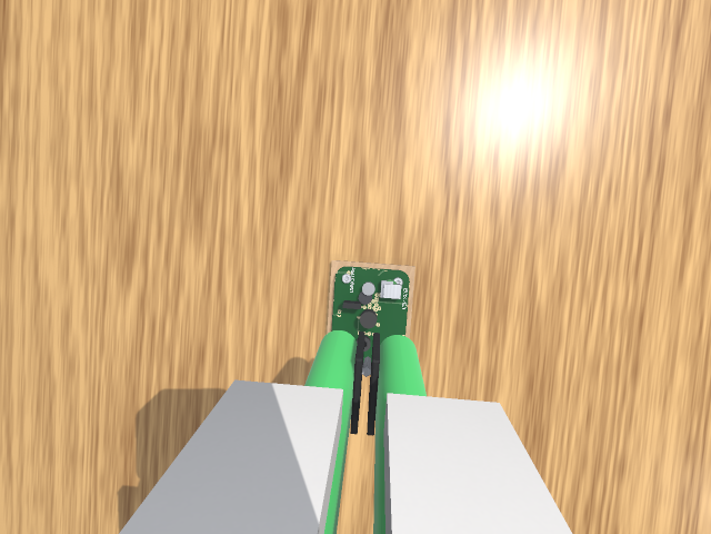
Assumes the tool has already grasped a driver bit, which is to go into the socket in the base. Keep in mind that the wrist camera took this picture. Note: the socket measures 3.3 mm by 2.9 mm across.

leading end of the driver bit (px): [367, 360]
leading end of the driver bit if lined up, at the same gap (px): [361, 359]
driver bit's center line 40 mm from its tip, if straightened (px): [365, 398]
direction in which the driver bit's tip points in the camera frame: [0.04, 0.15, 0.99]

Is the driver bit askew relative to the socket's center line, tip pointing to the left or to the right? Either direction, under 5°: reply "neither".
neither
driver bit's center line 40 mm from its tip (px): [366, 371]

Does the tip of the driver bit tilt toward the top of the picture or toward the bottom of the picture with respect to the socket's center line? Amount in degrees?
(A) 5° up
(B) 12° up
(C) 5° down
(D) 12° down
D

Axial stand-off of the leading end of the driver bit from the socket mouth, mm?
Unclear when looking along the axis: roughly 9 to 29 mm. A look from the side would help.
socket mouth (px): [363, 344]

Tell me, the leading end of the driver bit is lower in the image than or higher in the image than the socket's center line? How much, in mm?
lower, 0.4 mm

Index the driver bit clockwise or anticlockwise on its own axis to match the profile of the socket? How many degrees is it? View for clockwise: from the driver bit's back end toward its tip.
Can't tell exactly from this view: somewhere between 34° clockwise and 6° anticlockwise. A closer look or another angle would help.
